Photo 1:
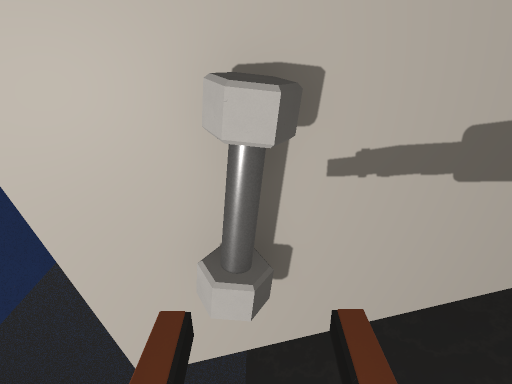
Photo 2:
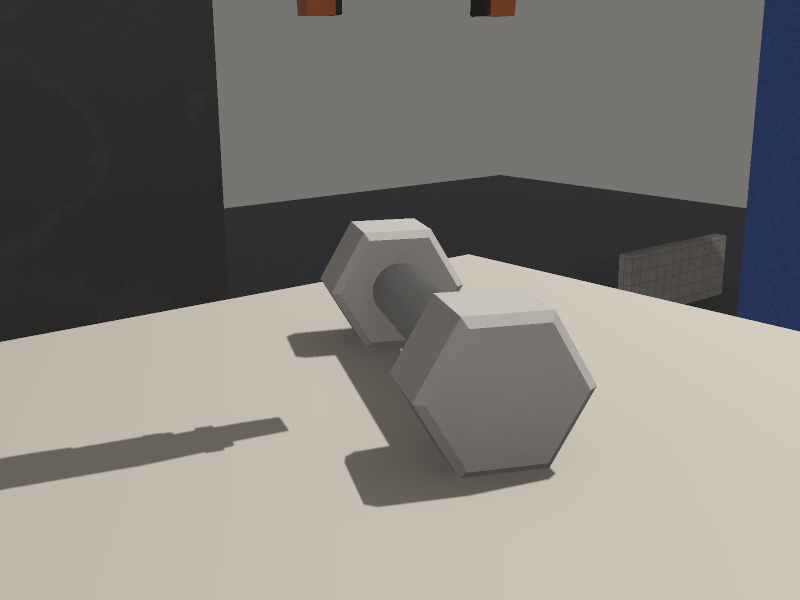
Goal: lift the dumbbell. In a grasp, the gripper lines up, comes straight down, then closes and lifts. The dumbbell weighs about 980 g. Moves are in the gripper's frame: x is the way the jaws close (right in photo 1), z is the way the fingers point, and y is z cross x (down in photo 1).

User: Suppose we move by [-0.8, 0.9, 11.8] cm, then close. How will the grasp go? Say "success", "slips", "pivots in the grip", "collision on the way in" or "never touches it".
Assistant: success

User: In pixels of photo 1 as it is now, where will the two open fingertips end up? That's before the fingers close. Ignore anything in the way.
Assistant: [212, 201] and [284, 200]
